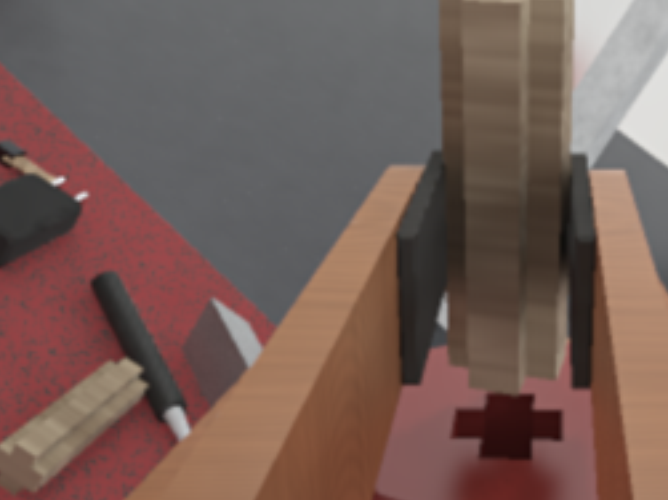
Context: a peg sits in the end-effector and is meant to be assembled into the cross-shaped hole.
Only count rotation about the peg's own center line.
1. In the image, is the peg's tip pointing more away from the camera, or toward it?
away

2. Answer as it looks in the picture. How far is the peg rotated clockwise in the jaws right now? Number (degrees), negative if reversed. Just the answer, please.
12
